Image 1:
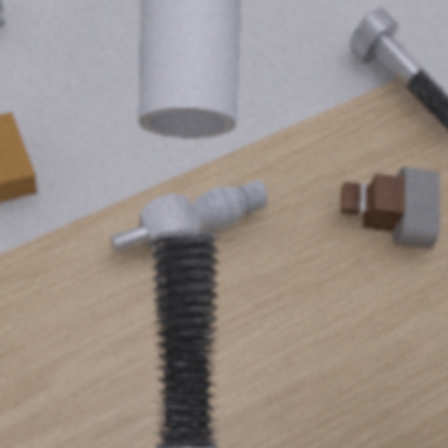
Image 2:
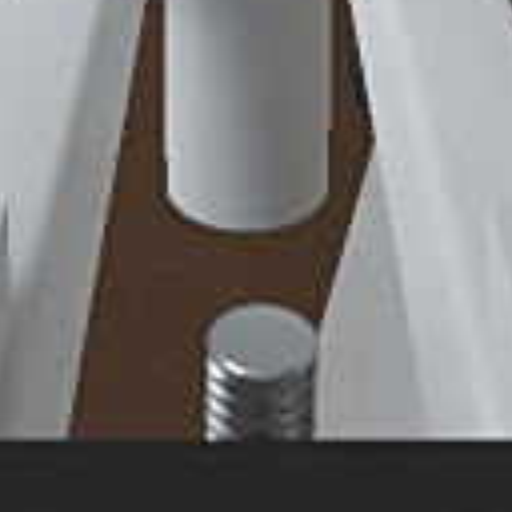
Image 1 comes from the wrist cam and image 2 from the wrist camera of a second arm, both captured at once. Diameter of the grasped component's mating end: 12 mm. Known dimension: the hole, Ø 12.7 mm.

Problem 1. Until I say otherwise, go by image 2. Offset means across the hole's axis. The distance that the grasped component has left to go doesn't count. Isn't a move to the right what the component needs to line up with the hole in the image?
No
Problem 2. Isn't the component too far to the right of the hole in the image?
Yes
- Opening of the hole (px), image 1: (187, 123)
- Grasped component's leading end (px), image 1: (184, 236)
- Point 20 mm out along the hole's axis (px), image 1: (183, 248)
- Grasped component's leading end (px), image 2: (263, 337)
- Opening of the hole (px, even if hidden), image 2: (247, 182)
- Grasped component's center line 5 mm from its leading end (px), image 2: (261, 381)
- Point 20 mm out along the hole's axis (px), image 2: (247, 355)
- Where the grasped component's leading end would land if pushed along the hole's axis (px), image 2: (263, 182)
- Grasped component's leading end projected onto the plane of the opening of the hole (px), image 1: (188, 127)
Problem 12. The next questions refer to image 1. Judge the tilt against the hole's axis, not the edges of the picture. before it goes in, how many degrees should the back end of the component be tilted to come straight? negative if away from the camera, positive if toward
-2°
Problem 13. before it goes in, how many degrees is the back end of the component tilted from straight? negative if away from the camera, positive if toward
+2°
